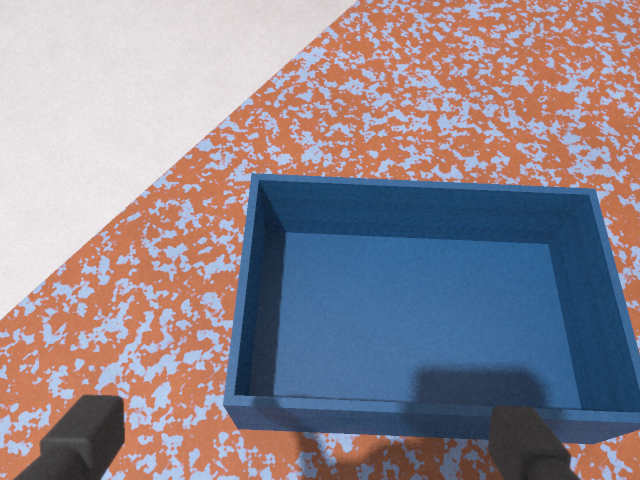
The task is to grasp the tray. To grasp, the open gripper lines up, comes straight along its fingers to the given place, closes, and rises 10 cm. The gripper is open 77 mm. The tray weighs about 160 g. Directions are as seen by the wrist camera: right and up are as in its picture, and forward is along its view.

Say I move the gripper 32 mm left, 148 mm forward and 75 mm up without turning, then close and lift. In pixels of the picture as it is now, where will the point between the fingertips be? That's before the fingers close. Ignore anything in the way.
(250, 166)

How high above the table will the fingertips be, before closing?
60 mm

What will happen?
The fingers miss it, and close on air.

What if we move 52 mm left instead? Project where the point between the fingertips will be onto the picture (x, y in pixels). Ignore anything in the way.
(60, 424)

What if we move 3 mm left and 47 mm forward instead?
(299, 369)

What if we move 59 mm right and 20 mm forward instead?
(546, 396)

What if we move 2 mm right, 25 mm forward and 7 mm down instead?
(318, 418)

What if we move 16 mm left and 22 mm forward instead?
(247, 394)
